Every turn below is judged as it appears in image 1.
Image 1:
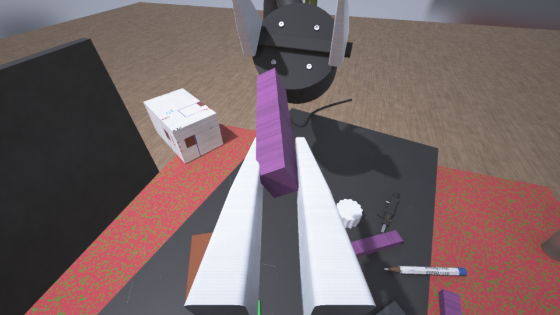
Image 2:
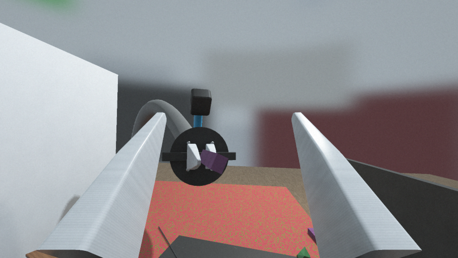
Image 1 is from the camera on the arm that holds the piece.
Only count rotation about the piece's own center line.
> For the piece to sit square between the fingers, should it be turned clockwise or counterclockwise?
Clockwise
